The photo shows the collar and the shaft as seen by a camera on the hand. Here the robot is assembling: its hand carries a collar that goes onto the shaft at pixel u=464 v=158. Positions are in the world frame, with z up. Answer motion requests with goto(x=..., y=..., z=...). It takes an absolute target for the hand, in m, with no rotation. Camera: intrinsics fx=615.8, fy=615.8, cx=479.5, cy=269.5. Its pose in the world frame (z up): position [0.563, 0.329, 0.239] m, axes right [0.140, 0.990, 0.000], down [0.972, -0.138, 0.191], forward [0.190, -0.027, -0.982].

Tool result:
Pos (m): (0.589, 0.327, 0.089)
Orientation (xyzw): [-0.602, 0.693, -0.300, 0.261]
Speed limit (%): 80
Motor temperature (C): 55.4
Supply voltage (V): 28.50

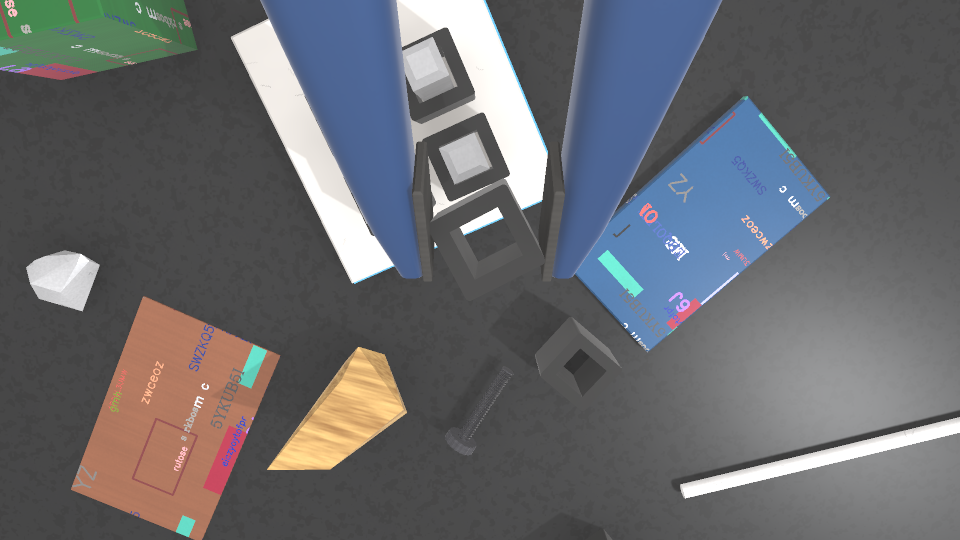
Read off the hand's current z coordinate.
0.089
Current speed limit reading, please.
80%
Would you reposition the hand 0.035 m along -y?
goto(x=0.589, y=0.292, z=0.089)
